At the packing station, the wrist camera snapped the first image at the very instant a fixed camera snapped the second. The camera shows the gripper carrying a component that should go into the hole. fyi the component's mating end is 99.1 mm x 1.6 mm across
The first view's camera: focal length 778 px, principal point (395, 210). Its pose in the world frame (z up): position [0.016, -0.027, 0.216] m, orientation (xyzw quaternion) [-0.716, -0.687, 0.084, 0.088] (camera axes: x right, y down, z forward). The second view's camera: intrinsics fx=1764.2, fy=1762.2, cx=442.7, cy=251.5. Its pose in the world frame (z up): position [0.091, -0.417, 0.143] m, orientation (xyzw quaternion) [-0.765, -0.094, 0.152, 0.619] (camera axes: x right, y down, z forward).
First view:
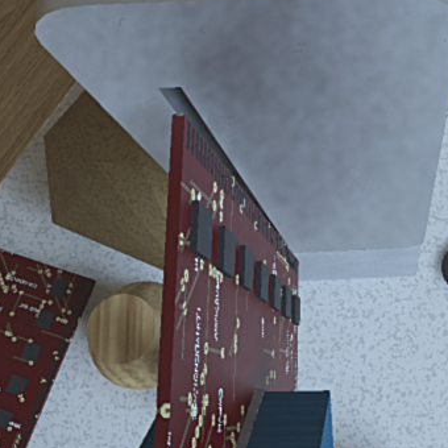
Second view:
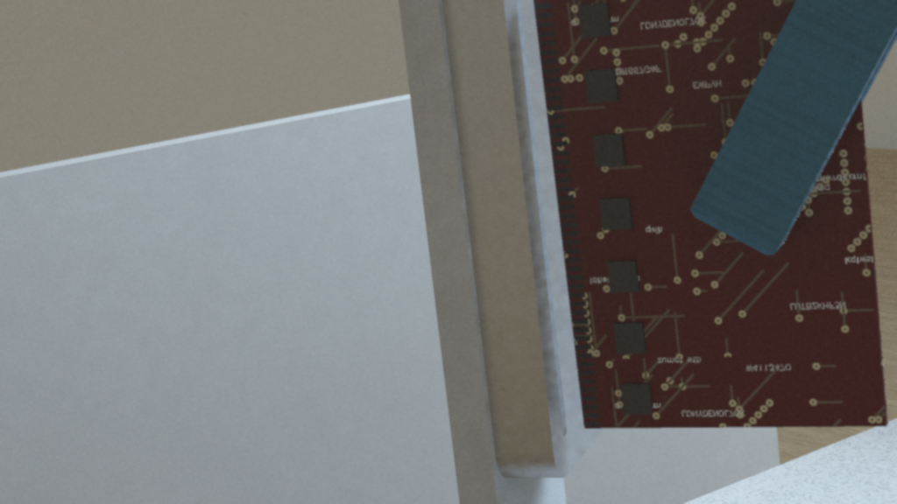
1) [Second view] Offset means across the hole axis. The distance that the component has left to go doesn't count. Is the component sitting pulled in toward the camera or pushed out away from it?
Pushed out away from the camera, 2 mm.

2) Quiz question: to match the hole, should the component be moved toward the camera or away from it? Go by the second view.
Toward it

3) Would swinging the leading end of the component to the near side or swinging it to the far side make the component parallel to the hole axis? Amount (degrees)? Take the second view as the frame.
Near side, 1.4 degrees

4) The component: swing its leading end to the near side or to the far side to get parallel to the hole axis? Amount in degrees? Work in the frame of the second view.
Near side, 1.4 degrees

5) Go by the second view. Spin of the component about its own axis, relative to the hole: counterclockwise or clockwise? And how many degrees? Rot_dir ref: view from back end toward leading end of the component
Counterclockwise, 1.3 degrees

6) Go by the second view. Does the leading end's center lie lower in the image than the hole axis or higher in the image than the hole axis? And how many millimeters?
0 mm
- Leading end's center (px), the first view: (256, 211)
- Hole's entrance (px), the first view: (244, 193)
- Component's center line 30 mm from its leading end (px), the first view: (252, 376)
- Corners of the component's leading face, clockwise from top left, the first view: (178, 121), (190, 120), (297, 258), (290, 258)
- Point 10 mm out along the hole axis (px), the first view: (244, 246)
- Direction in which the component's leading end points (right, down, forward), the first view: [-0.02, -0.97, 0.25]
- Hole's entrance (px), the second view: (541, 215)
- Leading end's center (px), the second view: (559, 213)
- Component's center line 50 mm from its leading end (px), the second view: (787, 201)
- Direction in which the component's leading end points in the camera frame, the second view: [-0.93, 0.04, 0.37]
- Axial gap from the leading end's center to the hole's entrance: 3 mm
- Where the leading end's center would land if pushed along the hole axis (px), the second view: (544, 214)
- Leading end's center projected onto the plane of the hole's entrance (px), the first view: (256, 193)

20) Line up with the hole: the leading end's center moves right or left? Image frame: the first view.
Left
